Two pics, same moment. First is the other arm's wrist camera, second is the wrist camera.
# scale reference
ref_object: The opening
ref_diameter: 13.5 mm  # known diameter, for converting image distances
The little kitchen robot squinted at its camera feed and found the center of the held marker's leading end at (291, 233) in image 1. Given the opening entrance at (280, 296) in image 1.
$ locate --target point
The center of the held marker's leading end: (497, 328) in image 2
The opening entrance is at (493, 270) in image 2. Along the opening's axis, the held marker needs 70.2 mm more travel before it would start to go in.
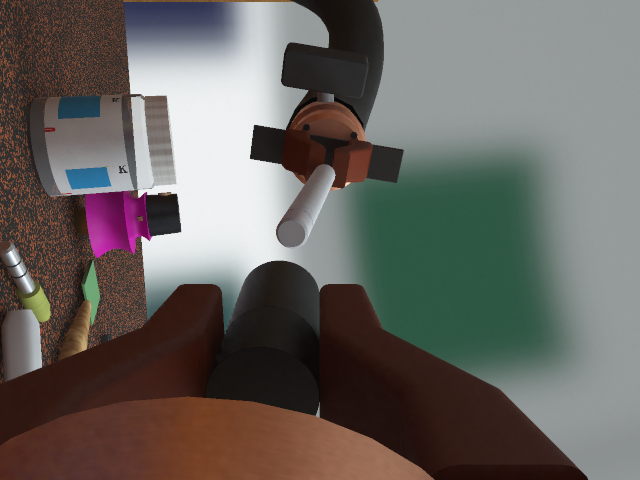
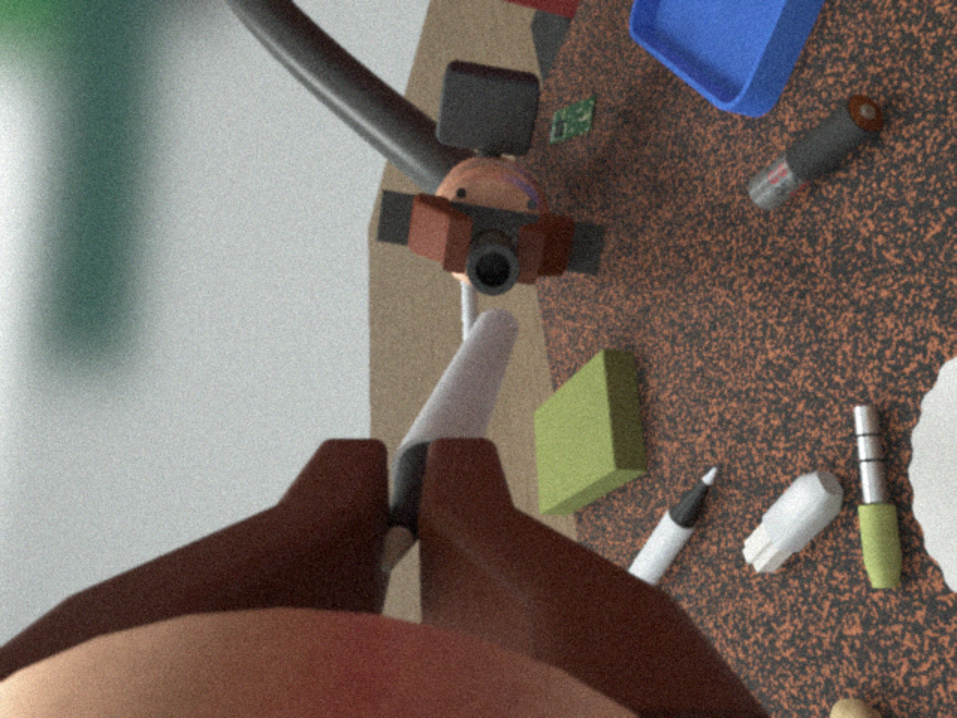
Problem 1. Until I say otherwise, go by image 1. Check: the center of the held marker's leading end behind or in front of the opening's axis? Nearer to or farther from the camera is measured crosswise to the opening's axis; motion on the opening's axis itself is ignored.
Behind
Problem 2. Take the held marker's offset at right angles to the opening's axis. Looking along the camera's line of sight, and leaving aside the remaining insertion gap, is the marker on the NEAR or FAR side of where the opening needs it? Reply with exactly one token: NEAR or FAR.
FAR
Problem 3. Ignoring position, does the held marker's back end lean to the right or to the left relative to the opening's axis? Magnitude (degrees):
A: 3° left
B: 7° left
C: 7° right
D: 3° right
C
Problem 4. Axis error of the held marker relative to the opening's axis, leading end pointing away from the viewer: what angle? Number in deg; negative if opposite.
3
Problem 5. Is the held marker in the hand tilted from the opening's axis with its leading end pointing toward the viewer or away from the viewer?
Away
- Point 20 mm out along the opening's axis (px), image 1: (285, 269)
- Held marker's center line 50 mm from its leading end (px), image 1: (309, 201)
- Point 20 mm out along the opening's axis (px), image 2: (493, 280)
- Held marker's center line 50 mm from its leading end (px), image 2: (476, 373)
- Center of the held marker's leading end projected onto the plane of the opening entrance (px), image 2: (493, 282)
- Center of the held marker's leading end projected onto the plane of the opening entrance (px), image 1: (277, 313)
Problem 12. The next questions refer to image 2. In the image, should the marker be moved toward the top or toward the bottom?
Top
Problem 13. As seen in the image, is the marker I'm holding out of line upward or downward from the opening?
downward
